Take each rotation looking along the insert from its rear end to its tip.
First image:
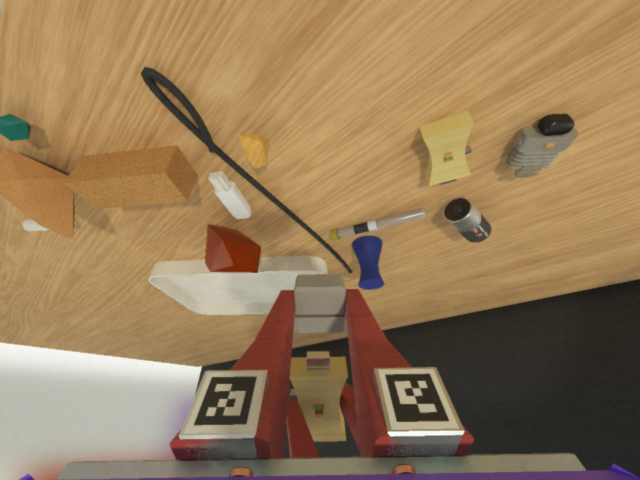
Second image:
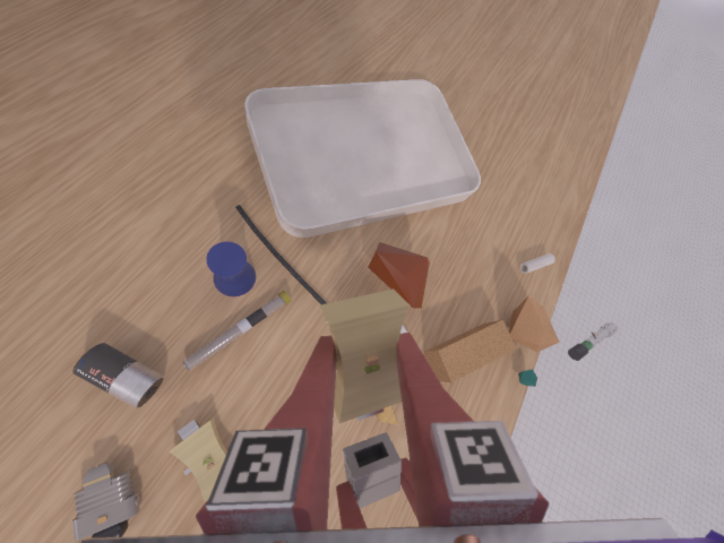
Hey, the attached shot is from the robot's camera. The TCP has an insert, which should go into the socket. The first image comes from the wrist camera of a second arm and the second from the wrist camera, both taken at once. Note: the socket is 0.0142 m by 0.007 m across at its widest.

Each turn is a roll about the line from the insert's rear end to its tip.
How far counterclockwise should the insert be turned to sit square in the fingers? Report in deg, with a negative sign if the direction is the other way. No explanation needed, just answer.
-20
